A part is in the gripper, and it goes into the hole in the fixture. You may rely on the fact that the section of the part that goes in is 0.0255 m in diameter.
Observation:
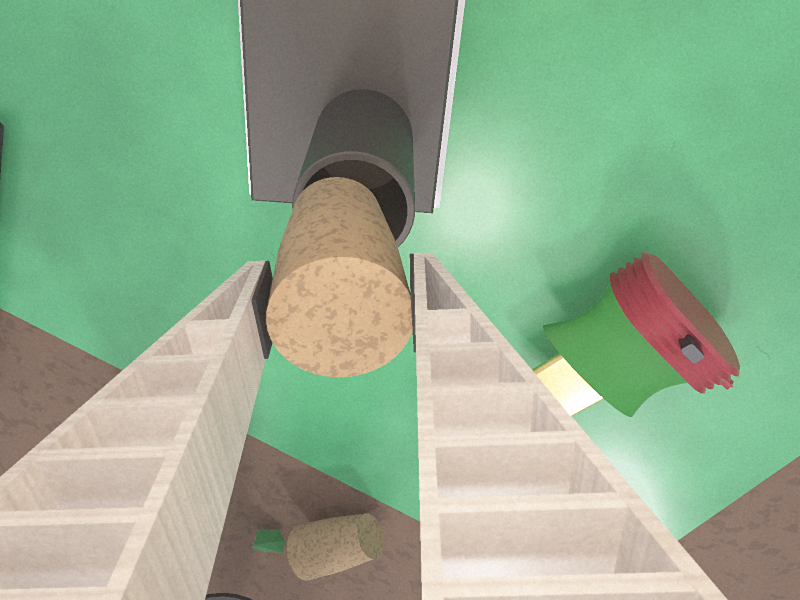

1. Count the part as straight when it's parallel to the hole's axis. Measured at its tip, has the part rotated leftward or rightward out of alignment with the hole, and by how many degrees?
Leftward, 5.9°
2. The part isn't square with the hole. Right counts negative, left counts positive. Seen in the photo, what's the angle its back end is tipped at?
-5.9°
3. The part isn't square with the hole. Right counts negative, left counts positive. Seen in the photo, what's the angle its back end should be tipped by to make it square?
5.9°
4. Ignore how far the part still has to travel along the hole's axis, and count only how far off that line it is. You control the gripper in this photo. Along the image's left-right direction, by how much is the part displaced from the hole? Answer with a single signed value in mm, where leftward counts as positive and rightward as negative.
+3.6 mm
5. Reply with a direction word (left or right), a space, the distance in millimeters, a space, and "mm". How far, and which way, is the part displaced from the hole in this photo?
left 3.6 mm
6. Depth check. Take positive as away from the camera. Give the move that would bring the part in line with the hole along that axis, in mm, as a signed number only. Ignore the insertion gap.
-0.7
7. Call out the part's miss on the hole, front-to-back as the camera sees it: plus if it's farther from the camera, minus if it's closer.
+0.7 mm
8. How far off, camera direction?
0.7 mm too far from the camera.
